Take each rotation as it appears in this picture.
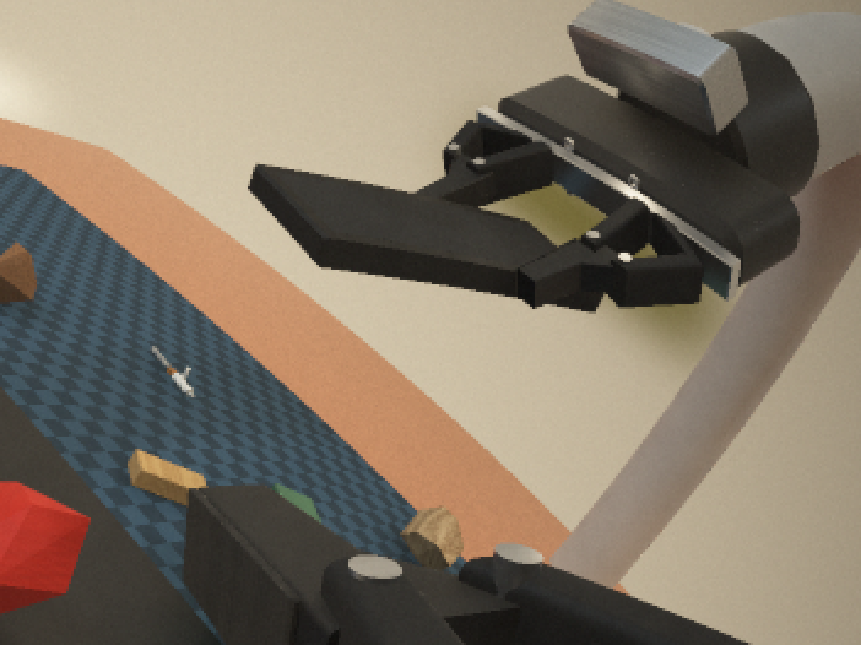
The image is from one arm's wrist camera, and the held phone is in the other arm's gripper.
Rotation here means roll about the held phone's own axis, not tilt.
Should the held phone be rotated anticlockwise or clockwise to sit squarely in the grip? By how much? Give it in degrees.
5° anticlockwise
